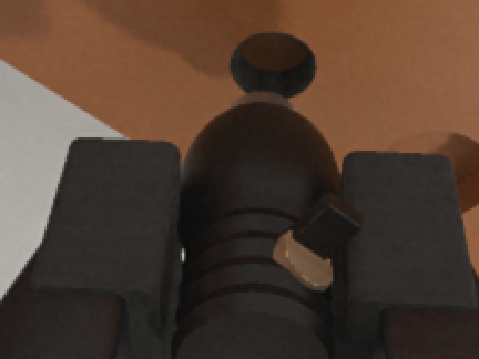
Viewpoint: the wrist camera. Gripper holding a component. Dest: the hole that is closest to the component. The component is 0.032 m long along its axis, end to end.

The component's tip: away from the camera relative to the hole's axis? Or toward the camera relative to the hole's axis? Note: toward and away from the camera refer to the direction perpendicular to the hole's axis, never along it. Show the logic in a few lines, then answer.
Tip at [262, 122], hole at [273, 67]
Gap along the axis ≈ 5.5 mm
Pushed straight in, it lands at [264, 89]
Its miss has a component of 22.9 px away from the camera
Scale that way ≈ 7.33 px/mm
Offset = 22.9 / 7.33 = 3.1 mm
=> away
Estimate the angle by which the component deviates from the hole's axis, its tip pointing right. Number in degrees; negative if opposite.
0
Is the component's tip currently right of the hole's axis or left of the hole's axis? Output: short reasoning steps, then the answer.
Tip at [262, 122], hole at [273, 67]
Gap along the axis ≈ 5.5 mm
Pushed straight in, it lands at [264, 89]
Its miss has a component of 8.2 px left
Scale that way ≈ 9.27 px/mm
Offset = 8.2 / 9.27 = 0.9 mm
=> left
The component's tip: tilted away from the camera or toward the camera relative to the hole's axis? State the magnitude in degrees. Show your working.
If it were straight, the component would be seen about 41° from end-on
It's seen about 35° from end-on
Its back end leans 41 - 35 = 6° toward the camera, so its tip points away from the camera
=> away, 6 degrees
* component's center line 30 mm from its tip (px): [253, 351]
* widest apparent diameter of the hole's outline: 78 px
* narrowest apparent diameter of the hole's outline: 62 px
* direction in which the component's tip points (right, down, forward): [0.01, -0.44, 0.90]
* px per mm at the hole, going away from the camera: 7.5
